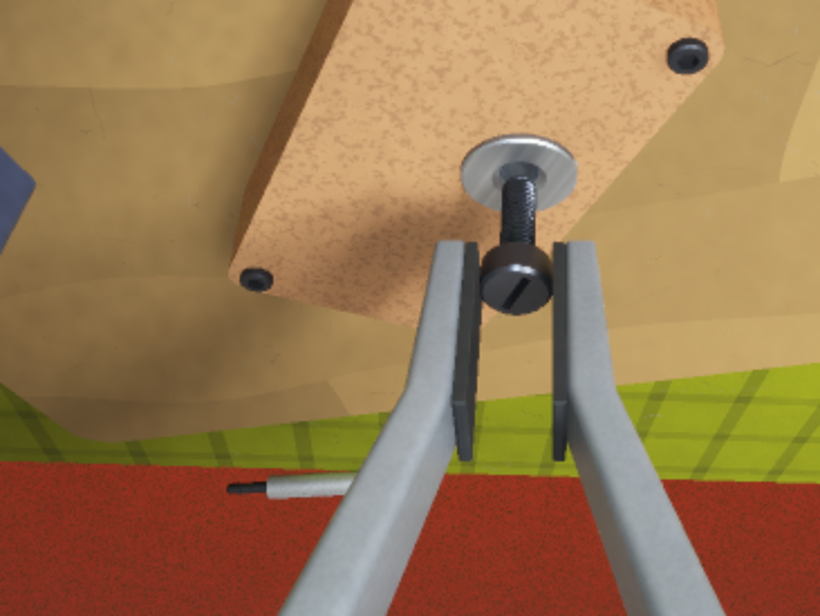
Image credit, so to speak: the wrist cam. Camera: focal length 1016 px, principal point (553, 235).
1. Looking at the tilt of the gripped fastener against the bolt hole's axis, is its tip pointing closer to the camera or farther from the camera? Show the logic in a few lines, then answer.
If it were straight, the gripped fastener would be seen about 52° from end-on
It's seen about 42° from end-on
Its tail end leans 52 - 42 = 10° closer to the camera, so its tip points farther from the camera
Answer: farther
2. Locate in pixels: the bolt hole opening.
(519, 179)
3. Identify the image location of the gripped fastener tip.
(519, 188)
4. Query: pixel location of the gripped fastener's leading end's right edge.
(536, 188)
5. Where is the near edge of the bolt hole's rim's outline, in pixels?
(519, 166)
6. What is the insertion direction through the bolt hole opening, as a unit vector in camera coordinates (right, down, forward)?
[-0.02, -0.81, 0.58]
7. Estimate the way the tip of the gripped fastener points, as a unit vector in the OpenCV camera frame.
[0.00, -0.70, 0.71]
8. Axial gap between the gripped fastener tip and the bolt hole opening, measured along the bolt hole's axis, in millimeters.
2.0 mm
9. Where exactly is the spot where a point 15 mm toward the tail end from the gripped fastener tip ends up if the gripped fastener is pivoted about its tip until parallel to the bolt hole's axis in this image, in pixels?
(519, 259)
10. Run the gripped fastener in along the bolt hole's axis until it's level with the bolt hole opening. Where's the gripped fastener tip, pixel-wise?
(519, 179)
